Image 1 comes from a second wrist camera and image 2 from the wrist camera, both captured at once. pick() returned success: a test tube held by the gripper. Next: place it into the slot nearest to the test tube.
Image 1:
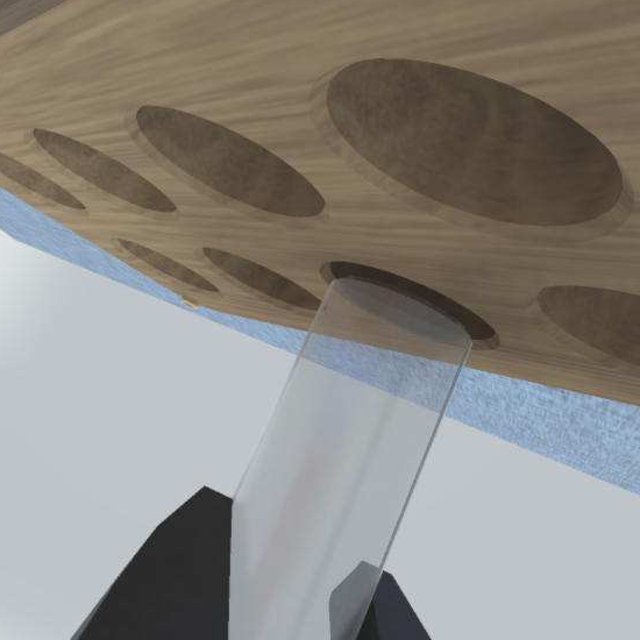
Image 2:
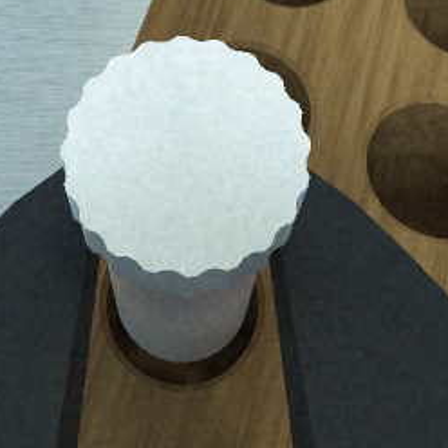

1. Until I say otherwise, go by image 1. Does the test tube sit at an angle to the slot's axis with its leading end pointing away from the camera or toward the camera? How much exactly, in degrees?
0°
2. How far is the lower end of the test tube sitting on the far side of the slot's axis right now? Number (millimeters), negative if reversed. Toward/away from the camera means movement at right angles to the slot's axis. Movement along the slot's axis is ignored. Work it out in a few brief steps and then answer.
Image 1: leading end at [401, 309], slot at [406, 307]
Image 2: leading end at [182, 291], slot at [182, 300]
Let g be the gap along the axis, d the offset away from image 1's camera, and s the offset to the right in image 1
s ≈ -0.5 mm
In image 1 it looks 0.5 mm out along the axis: 0.97 g + 0.25 d = 0.5
In image 2 it looks 1.4 mm out along the axis: 0.22 g + 0.88 d - 0.43 s = 1.4
Solving: g = 0.2 mm, d = 1.3 mm
Answer: 1.3
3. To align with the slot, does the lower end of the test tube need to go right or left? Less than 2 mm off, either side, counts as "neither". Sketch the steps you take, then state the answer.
Leading end at [401, 309], slot at [406, 307]
Gap along the axis ≈ 0.2 mm
Pushed straight in, it lands at [402, 307]
Its miss has a component of 3.7 px left
Scale that way ≈ 6.88 px/mm
Offset = 3.7 / 6.88 = 0.5 mm
Answer: neither
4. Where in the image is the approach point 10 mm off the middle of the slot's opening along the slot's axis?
[380, 369]
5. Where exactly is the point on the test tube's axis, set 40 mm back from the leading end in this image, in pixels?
[288, 573]
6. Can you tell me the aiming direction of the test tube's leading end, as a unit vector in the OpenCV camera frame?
[0.43, -0.86, 0.28]
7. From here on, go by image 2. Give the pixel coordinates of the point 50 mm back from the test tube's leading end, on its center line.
[184, 194]
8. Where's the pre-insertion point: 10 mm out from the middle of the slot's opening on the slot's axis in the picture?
[182, 285]
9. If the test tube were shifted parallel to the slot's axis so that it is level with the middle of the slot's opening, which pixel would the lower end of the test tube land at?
[182, 292]
